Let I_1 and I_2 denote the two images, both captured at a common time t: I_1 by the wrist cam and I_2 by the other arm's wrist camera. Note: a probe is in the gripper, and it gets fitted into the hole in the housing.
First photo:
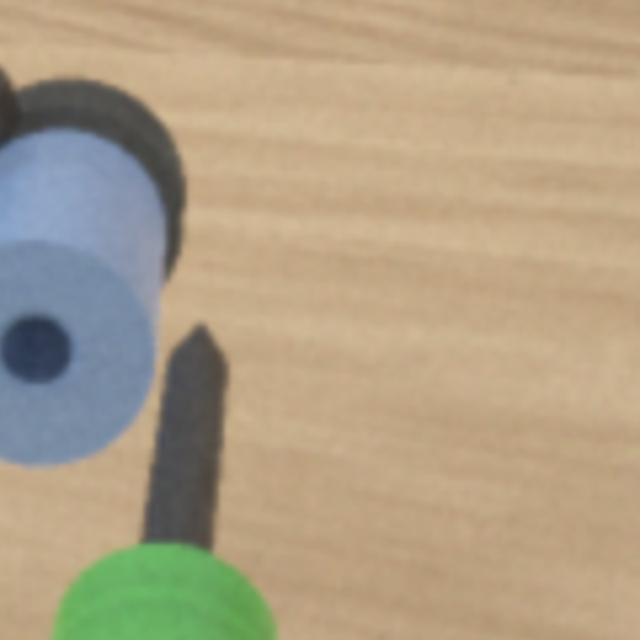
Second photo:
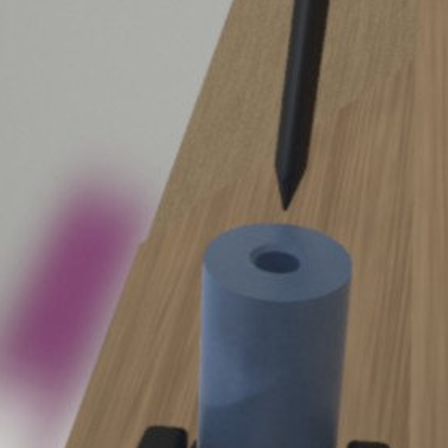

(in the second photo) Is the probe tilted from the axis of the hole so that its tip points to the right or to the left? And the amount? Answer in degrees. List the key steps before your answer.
Tip at (284, 209)
20 mm back along its center line: (303, 62)
If it were straight, that would be at (294, 59)
The difference has a component of 9.9 px to the right
At about 8.21 px/mm, that's 9.9 / 8.21 = 1.2 mm
Its back end leans asin(1.2 / 20) = 3° that way, so its tip points to the left
Answer: left, 3°

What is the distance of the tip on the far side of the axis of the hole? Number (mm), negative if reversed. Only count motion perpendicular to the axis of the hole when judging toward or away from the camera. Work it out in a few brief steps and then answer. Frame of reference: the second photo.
The second photo: tip at (284, 209), hole at (277, 257)
The first photo: tip at (202, 326), hole at (35, 354)
Let g be the gap along the axis, d the offset away from the second photo's camera, and s the offset to the right in the second photo
s ≈ 0.5 mm
In the second photo it looks 6.0 mm out along the axis: 0.87 g + 0.49 d = 6.0
In the first photo it looks 10.8 mm across the axis (right is positive): 0.9 d + 0.44 s = 10.8
Solving: g = 0.3 mm, d = 11.8 mm
Answer: 11.8

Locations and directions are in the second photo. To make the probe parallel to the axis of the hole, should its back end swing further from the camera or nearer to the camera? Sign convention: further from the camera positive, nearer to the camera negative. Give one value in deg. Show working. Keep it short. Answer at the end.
If it were straight, the probe would be seen about 64° from end-on
It's seen about 61° from end-on
Its back end leans 64 - 61 = 3° nearer to the camera, so its tip points further from the camera
Answer: 3
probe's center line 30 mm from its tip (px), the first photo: (174, 561)
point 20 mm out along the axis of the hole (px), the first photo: (8, 480)
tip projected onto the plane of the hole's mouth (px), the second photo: (284, 211)
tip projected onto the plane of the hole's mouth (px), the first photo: (202, 325)
